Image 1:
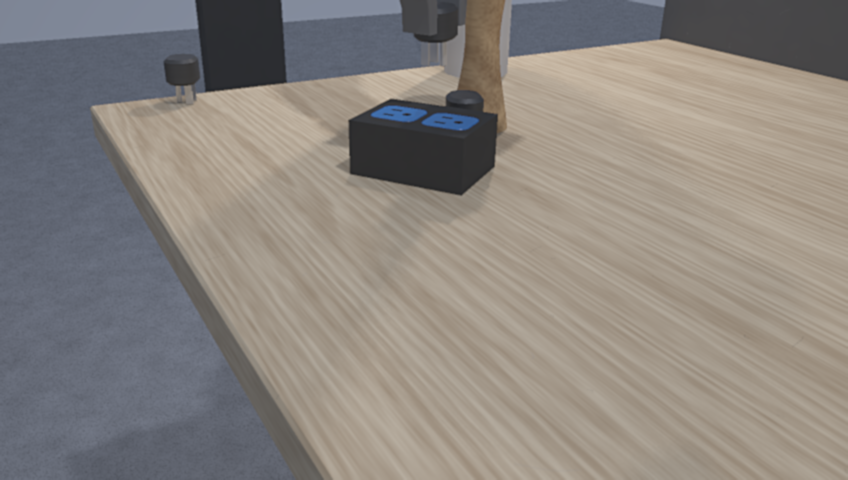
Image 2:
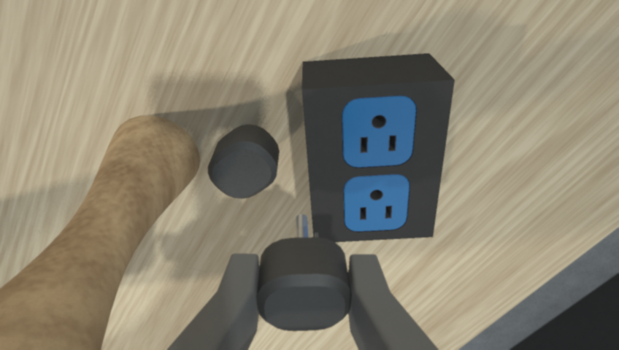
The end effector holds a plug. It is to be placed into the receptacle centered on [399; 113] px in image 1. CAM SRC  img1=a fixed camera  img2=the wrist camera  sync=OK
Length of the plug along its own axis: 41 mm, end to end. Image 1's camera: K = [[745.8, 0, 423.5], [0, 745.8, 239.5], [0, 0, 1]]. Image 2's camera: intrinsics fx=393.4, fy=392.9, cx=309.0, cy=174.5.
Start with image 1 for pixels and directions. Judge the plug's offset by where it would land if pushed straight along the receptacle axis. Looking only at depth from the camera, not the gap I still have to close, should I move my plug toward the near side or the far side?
Toward the near side.
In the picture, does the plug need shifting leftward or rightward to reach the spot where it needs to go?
It needs shifting leftward.
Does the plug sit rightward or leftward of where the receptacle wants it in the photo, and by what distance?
Rightward, 25.5 mm
